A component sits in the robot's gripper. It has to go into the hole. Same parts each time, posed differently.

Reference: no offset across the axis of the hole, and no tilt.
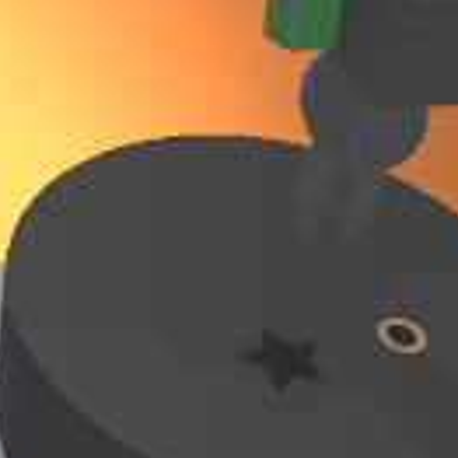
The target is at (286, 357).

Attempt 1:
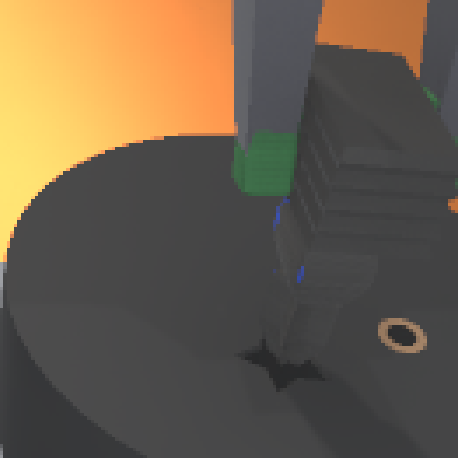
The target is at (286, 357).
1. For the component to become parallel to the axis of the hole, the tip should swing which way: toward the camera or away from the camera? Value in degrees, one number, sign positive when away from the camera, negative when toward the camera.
1
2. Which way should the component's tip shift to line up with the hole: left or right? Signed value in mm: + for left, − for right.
0
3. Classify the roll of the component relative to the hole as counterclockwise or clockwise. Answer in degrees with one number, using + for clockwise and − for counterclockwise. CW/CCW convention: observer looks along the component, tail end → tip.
14
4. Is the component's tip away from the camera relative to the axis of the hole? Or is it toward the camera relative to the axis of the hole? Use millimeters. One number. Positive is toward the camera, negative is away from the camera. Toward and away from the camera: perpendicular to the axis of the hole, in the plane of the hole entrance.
0
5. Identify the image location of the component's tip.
(285, 355)
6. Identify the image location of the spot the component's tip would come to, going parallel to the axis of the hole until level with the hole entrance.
(285, 356)

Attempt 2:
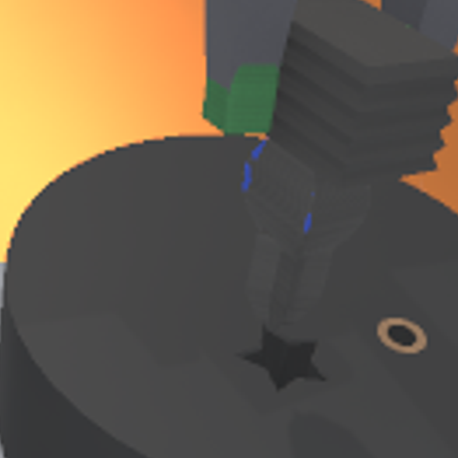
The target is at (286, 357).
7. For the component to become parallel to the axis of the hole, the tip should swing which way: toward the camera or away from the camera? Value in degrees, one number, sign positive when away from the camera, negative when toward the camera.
6
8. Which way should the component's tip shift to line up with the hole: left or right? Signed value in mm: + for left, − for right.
-4
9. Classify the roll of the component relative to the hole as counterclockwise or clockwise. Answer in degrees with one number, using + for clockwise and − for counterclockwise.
-10
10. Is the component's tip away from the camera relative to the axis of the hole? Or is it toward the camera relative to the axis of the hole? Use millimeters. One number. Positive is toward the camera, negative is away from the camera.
4
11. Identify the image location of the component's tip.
(274, 320)
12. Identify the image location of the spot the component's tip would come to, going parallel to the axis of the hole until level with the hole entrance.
(261, 367)

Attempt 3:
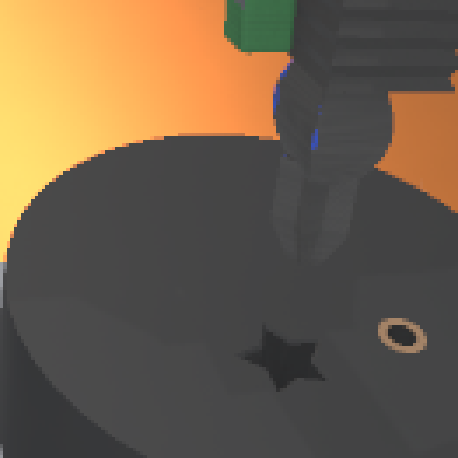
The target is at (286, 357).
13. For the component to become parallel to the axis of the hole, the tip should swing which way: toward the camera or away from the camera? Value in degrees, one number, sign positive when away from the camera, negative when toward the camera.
7
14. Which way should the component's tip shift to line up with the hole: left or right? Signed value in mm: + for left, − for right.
-2
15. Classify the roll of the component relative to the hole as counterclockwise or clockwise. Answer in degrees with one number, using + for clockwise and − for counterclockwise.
6
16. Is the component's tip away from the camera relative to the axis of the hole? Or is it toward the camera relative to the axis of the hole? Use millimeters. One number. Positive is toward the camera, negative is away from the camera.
2
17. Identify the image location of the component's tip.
(304, 257)
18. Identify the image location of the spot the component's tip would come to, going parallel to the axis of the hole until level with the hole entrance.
(273, 362)

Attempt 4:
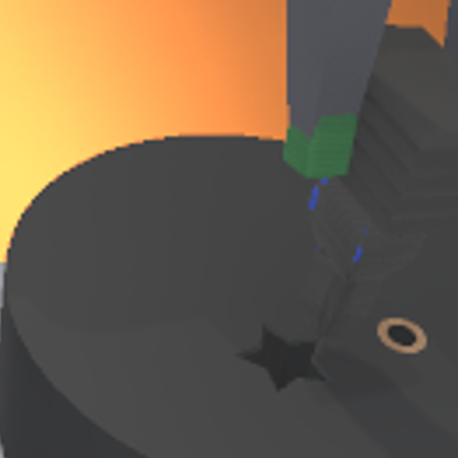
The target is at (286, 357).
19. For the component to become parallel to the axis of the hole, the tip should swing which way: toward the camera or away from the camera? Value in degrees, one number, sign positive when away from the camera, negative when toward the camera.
1
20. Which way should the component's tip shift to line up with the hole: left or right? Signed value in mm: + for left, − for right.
5
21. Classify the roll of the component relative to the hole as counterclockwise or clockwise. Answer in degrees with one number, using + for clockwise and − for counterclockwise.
0
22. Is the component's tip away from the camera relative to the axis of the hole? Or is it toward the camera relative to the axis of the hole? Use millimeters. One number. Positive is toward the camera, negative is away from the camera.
-7
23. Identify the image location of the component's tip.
(322, 329)
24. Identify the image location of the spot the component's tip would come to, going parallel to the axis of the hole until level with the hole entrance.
(318, 342)

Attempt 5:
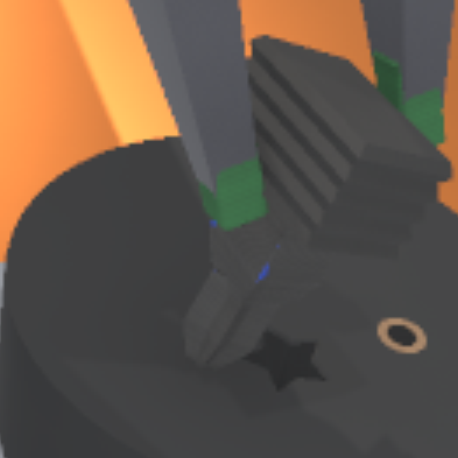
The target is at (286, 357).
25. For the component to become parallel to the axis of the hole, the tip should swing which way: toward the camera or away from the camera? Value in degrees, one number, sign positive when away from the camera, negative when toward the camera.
11
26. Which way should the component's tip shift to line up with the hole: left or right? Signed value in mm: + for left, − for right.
-14
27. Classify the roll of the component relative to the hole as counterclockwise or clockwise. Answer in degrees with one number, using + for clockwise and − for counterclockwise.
-3
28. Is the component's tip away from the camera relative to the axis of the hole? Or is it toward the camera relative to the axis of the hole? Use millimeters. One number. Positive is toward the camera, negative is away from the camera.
7
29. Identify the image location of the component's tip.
(201, 359)
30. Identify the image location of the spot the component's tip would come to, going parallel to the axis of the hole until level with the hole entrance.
(200, 363)
